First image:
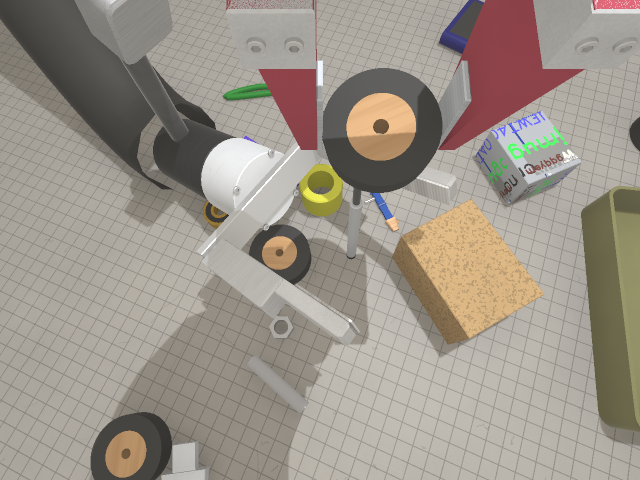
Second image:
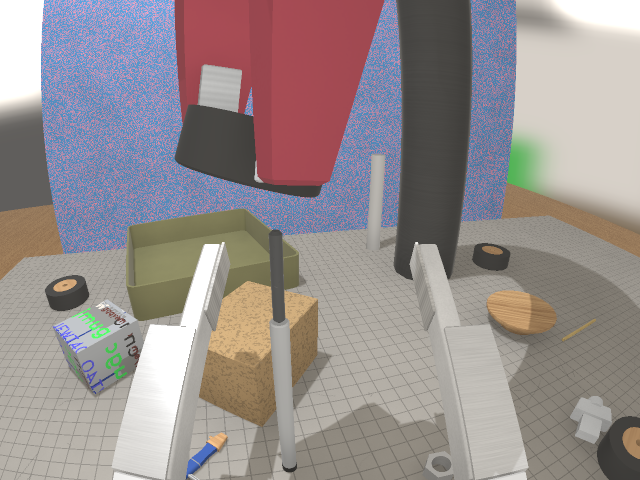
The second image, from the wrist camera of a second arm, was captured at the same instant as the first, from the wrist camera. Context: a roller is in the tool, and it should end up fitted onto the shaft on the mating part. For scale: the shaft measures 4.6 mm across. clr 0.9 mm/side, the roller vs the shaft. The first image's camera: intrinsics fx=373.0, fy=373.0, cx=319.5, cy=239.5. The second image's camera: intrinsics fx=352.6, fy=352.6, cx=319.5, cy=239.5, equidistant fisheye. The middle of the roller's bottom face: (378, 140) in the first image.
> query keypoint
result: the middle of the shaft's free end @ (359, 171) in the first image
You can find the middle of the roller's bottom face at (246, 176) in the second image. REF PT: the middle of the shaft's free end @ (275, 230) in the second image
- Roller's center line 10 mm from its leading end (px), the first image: (379, 132)
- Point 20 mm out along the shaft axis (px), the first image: (361, 147)
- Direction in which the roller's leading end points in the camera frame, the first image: [0.10, 0.04, 0.99]
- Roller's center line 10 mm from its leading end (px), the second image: (254, 146)
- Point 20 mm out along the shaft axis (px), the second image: (273, 169)
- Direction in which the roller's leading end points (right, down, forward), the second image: [-0.28, 0.94, 0.21]
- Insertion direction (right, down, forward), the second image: [-0.01, 0.93, 0.36]
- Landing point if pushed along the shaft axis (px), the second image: (249, 227)
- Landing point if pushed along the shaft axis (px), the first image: (375, 160)
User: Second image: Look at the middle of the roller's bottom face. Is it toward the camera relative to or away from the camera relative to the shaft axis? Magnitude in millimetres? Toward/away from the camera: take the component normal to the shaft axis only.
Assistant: 4 mm away
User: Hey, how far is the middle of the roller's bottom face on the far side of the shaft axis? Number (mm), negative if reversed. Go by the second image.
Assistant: 4
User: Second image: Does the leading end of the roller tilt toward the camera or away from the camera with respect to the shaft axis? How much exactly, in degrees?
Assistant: 6° toward
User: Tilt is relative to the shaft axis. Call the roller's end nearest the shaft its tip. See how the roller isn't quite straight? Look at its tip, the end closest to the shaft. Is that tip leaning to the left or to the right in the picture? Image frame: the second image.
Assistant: Left
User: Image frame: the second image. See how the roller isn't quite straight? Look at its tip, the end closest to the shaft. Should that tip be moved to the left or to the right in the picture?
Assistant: Right
